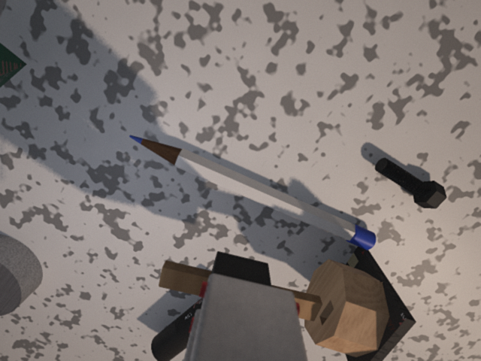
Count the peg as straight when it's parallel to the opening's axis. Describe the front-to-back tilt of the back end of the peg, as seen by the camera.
Leaning away from the camera
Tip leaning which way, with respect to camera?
Toward the camera.
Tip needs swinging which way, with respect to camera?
Away from the camera.
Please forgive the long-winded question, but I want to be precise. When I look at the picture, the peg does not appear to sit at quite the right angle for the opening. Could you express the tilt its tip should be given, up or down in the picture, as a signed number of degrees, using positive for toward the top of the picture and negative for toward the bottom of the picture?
-4.9°
